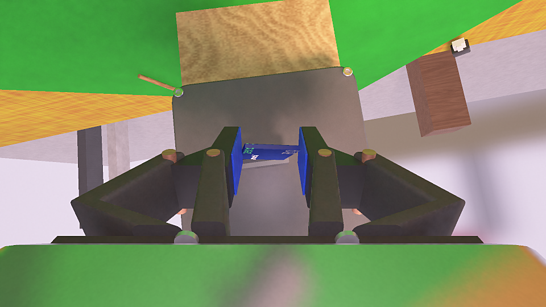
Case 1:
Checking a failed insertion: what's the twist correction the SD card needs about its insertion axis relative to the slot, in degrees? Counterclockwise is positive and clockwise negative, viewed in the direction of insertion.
8°
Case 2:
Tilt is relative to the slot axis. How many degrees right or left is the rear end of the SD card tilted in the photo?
11° right.
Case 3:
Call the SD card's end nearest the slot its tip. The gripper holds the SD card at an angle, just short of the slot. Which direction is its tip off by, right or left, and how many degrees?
Left, 11 degrees
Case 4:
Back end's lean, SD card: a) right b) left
a
